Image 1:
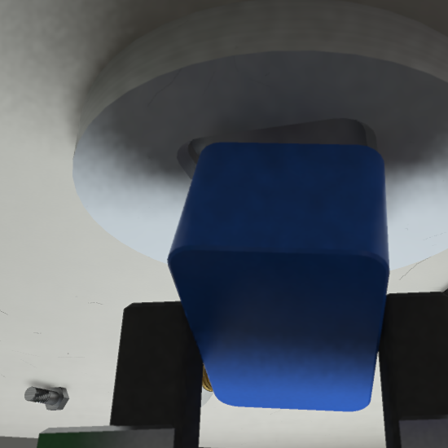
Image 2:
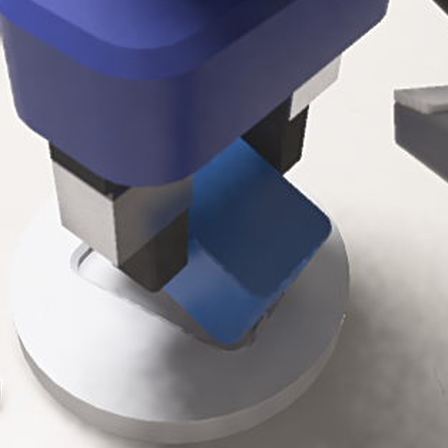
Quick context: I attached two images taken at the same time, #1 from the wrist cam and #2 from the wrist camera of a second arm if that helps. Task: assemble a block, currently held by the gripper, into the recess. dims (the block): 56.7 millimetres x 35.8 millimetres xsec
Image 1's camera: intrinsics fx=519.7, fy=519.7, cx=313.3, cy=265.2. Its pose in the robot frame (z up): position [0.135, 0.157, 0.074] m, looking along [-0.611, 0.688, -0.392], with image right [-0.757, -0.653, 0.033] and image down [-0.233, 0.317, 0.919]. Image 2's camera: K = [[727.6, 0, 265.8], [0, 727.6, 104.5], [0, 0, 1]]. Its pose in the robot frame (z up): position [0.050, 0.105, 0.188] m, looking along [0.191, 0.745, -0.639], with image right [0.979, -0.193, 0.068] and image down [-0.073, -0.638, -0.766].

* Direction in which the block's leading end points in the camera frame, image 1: [0.06, -0.77, 0.64]
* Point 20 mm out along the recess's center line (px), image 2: [184, 217]
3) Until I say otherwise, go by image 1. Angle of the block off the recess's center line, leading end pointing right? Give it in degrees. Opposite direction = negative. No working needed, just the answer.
5
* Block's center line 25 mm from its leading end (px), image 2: [220, 192]
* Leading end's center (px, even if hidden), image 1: [296, 244]
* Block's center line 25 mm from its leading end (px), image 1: [286, 338]
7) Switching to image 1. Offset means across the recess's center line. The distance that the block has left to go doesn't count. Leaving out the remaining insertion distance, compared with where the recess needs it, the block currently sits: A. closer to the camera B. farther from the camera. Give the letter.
A
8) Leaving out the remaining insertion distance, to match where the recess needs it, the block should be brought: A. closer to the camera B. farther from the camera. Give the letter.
B
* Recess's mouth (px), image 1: [298, 207]
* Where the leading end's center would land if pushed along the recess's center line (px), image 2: [194, 266]
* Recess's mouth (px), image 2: [185, 262]
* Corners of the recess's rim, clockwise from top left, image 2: [141, 187], [297, 259], [238, 353], [68, 264]
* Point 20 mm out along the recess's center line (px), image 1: [300, 284]
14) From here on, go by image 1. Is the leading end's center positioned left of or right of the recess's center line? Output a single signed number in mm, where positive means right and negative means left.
-0.7
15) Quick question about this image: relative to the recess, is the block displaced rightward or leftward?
It's displaced leftward.
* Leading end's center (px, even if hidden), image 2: [194, 241]
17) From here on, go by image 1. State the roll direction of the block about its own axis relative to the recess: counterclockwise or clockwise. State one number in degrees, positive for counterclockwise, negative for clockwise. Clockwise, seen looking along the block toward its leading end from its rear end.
-9
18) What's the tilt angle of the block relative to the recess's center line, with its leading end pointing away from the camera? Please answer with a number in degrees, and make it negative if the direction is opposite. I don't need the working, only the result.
17
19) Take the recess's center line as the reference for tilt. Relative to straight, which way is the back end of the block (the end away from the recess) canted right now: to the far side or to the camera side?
Camera side
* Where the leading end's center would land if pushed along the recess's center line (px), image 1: [295, 201]
